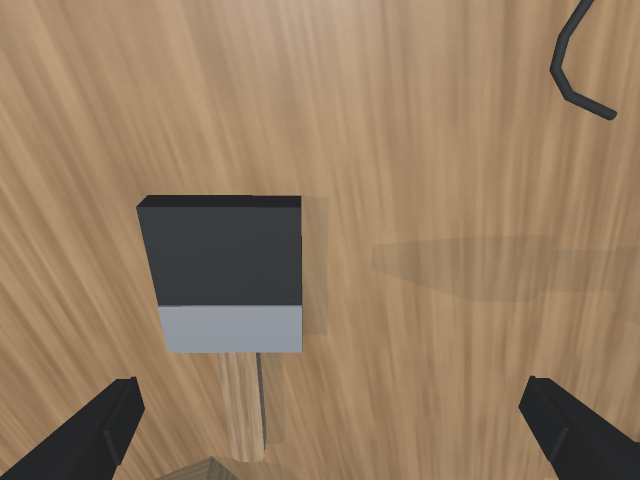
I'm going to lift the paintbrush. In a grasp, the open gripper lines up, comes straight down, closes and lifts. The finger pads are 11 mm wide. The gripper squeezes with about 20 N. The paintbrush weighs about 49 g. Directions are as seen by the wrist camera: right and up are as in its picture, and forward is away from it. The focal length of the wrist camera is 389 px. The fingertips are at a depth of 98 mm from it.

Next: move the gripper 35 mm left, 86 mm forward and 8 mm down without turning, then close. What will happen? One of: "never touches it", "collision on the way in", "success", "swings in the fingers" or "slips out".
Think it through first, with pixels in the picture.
Open fingertips: (150, 337) and (354, 337)
Their height above the table: 4 mm
Way in: clear.
The fingers overlap it by 9 mm from their tips.
Width at the pads: 60 mm
Once gripped, the pads press on it head-on.
Weight: about 49 g
Center of mass: (235, 324), 9 mm horizontally from the middle of where it's gripped
The pads can hold that.
Answer: success
